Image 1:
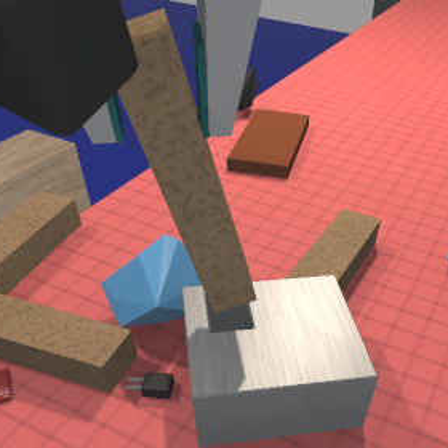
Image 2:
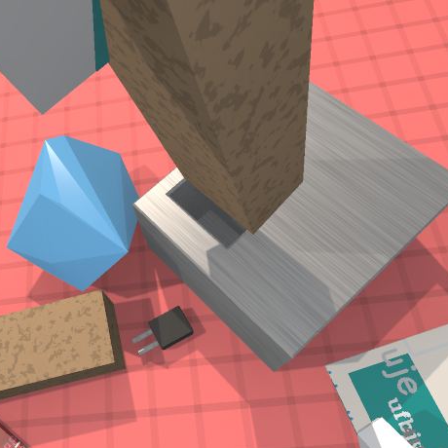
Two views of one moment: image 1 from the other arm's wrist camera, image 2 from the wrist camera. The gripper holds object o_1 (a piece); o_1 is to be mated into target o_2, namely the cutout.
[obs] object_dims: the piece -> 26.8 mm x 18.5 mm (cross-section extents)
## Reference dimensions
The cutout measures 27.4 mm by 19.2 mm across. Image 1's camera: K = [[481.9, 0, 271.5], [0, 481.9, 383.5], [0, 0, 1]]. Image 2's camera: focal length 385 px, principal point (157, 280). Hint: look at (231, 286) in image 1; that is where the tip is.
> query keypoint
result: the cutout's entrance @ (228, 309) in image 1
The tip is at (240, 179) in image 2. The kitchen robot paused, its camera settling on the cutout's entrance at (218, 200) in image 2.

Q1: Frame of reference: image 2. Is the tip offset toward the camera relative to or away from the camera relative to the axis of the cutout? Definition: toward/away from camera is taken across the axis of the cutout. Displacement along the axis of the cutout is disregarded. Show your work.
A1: Image 2: tip at (240, 179), cutout at (218, 200)
Image 1: tip at (231, 286), cutout at (228, 309)
Let g be the gap along the axis, d the offset away from image 2's camera, and s the offset to the right in image 2
s ≈ 6.0 mm
In image 2 it looks 5.7 mm out along the axis: 0.51 g + 0.86 d - 0.04 s = 5.7
In image 1 it looks 9.7 mm out along the axis: 0.76 g + 0.48 d - 0.44 s = 9.7
Solving: g = 19.0 mm, d = -4.4 mm
Answer: Toward

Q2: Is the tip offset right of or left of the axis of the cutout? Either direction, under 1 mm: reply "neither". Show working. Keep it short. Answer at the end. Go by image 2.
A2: Tip at (240, 179), cutout at (218, 200)
Gap along the axis ≈ 19.1 mm
Pushed straight in, it lands at (236, 213)
Its miss has a component of 18.8 px right
Scale that way ≈ 3.13 px/mm
Offset = 18.8 / 3.13 = 6.0 mm
Answer: Right

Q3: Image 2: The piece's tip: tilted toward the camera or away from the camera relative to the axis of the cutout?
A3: Away

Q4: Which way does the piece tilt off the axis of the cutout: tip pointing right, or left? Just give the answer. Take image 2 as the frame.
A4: Right
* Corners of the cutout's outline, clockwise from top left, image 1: (205, 292), (244, 289), (253, 327), (210, 331)
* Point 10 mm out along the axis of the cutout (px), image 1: (228, 292)
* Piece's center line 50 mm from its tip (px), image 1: (190, 177)
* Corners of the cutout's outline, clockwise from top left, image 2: (168, 193), (209, 158), (270, 207), (227, 246)
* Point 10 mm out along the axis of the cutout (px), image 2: (218, 183)
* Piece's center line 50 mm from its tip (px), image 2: (198, 49)
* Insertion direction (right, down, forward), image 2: [0.13, 0.33, 0.93]
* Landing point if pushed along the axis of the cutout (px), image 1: (232, 320)
